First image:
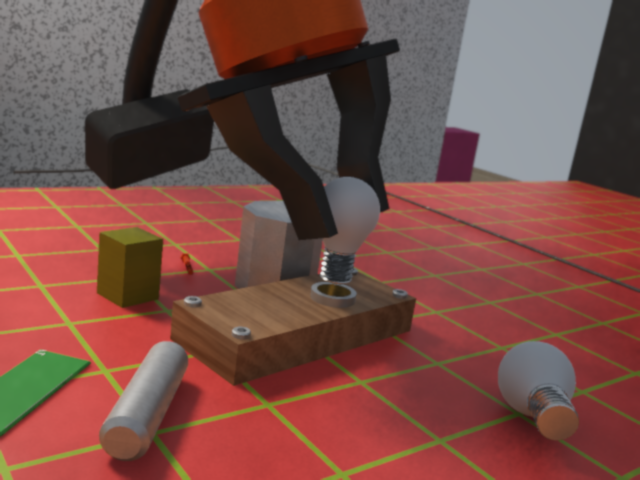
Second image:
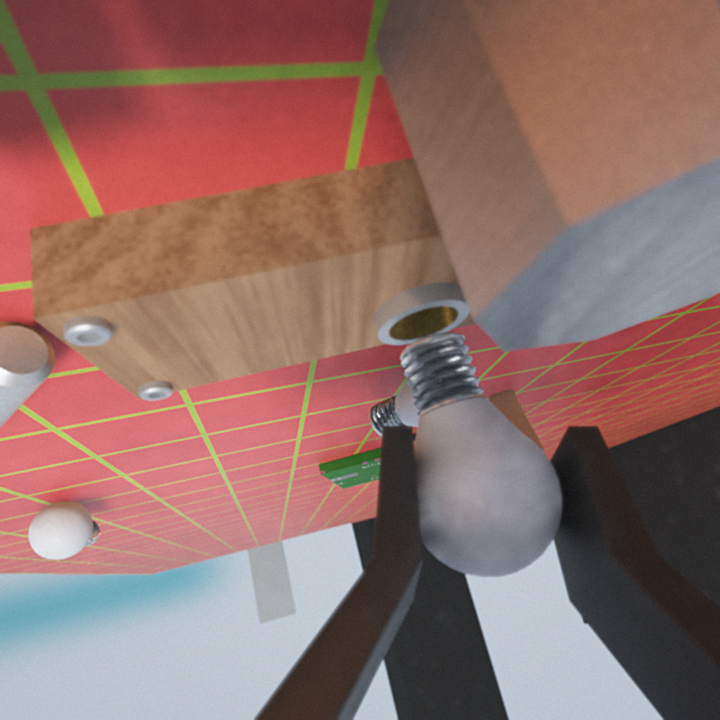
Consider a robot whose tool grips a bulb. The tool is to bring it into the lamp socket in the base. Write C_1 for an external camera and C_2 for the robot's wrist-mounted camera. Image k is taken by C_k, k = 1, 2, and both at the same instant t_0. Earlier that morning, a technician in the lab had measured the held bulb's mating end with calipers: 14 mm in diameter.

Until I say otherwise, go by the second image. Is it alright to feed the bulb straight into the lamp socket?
Yes. It's lined up and straight, so push it straight in.
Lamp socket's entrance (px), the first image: (334, 290)
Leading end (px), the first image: (335, 278)
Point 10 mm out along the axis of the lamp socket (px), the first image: (337, 268)
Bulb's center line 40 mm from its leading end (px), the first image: (350, 188)
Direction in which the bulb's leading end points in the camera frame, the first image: [-0.15, 0.95, 0.27]
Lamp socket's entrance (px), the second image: (423, 324)
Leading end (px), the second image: (431, 346)
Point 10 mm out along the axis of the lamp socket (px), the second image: (437, 368)
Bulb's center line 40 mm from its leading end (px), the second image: (499, 548)
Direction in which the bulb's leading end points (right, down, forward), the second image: [-0.26, -0.91, 0.34]
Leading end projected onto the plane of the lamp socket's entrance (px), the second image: (423, 323)
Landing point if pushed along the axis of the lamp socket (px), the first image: (334, 290)
